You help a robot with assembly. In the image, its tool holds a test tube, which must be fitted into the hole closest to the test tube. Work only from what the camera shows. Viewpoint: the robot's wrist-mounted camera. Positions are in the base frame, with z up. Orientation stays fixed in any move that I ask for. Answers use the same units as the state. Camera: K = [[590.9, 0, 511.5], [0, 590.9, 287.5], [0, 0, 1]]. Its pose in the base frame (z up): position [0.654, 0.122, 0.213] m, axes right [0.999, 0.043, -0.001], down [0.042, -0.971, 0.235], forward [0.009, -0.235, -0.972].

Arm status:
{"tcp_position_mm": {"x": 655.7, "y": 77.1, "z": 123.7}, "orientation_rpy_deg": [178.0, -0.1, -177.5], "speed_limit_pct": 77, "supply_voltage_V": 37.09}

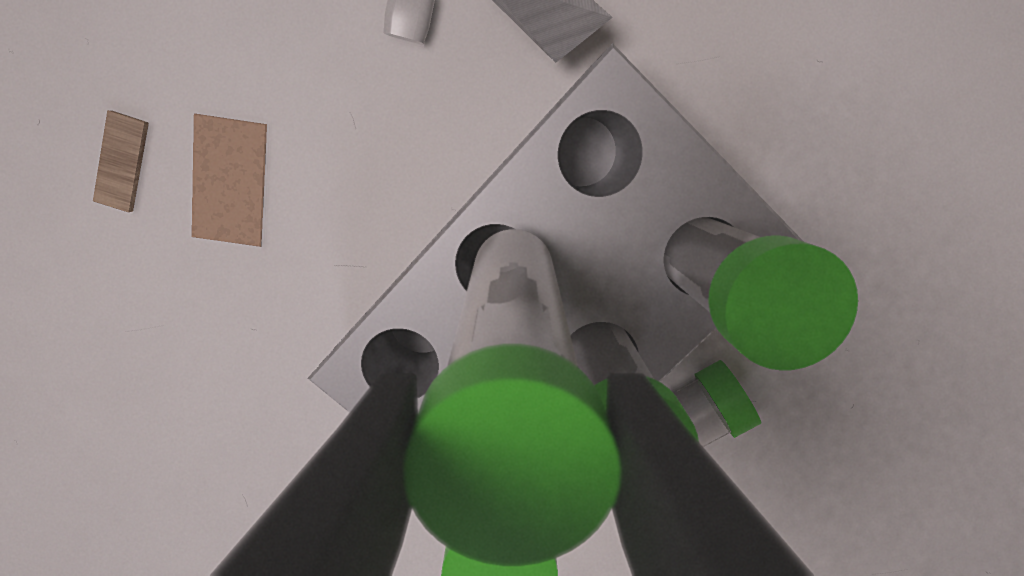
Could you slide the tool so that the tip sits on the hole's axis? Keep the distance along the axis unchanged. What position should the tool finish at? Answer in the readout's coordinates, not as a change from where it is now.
{"x": 649.6, "y": 76.5, "z": 123.7}
